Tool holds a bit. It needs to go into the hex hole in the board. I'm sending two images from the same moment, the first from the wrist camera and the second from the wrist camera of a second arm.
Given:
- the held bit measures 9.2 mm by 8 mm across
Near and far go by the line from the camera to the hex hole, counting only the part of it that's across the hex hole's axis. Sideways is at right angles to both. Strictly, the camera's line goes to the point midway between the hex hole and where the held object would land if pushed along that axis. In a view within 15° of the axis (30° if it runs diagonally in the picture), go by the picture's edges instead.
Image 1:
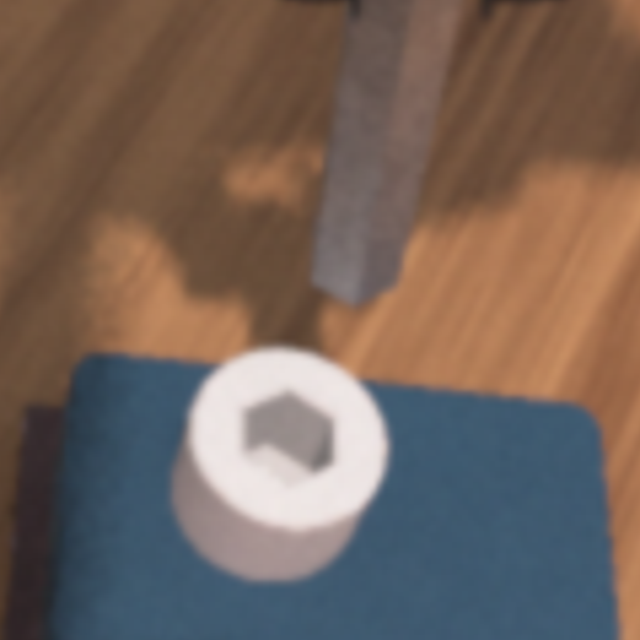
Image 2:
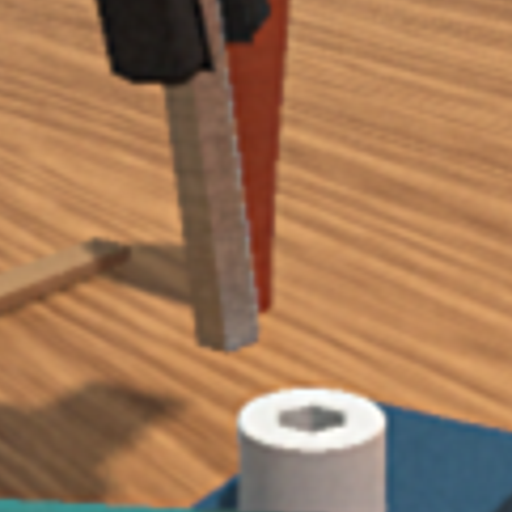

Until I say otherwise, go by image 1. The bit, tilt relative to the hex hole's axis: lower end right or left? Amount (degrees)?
Right, 7°
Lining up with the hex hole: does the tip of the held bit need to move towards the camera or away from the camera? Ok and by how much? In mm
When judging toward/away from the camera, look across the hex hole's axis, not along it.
Towards, 15.6 mm
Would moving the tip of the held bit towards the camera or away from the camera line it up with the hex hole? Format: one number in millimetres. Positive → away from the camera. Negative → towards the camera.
-15.6
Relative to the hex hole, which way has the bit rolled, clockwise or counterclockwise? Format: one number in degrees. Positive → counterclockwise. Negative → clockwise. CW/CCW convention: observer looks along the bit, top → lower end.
0
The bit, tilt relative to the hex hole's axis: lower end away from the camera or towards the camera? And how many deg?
0°
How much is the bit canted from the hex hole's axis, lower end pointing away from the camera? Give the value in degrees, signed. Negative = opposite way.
0
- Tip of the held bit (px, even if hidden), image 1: (353, 268)
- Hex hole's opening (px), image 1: (290, 434)
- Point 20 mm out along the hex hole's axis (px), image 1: (339, 316)
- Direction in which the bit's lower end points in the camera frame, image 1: [-0.08, 0.54, 0.84]
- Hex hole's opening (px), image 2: (311, 416)
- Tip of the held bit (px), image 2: (229, 339)
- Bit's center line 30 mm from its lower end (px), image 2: (200, 118)
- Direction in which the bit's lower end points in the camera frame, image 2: [0.12, 0.98, 0.18]
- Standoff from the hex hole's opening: 5.5 mm
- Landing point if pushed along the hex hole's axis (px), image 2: (229, 380)
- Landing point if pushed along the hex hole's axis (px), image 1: (340, 300)
